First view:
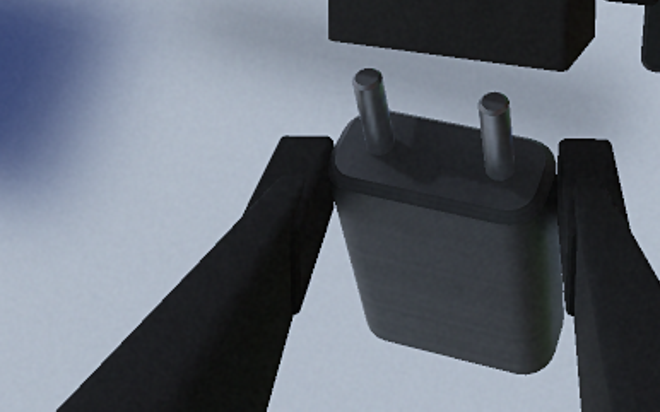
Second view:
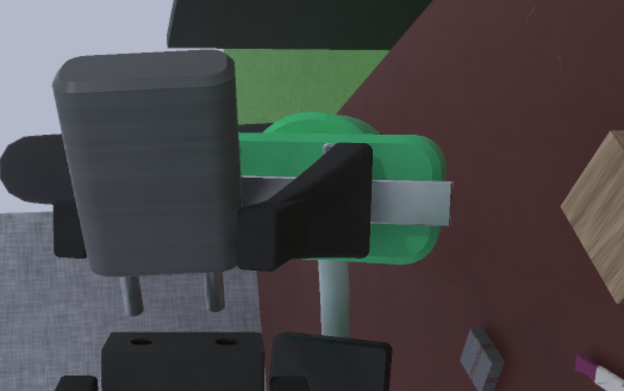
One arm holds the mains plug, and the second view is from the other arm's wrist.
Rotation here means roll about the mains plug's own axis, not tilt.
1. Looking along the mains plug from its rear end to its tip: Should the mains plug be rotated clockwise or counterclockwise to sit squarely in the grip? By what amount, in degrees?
17° clockwise
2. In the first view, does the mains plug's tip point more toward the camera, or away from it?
toward
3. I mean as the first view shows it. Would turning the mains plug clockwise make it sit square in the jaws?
no
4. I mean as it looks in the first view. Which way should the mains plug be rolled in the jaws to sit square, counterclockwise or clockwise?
counterclockwise
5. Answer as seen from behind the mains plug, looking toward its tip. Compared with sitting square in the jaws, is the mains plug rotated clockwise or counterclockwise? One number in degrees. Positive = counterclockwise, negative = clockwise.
17
